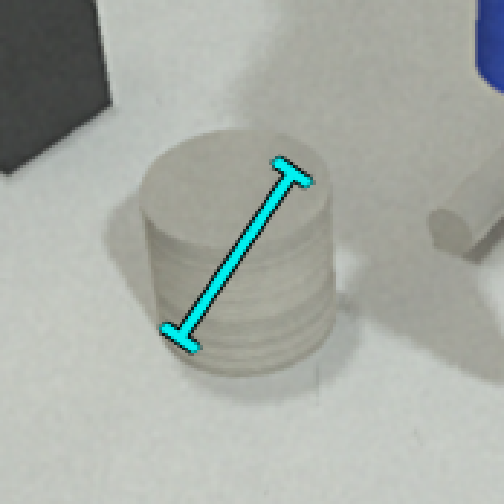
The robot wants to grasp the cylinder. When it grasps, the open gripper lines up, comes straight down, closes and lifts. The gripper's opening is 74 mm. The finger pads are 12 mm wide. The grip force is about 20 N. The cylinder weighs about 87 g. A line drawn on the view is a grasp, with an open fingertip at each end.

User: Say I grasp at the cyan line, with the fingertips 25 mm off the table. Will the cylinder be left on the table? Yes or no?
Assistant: No
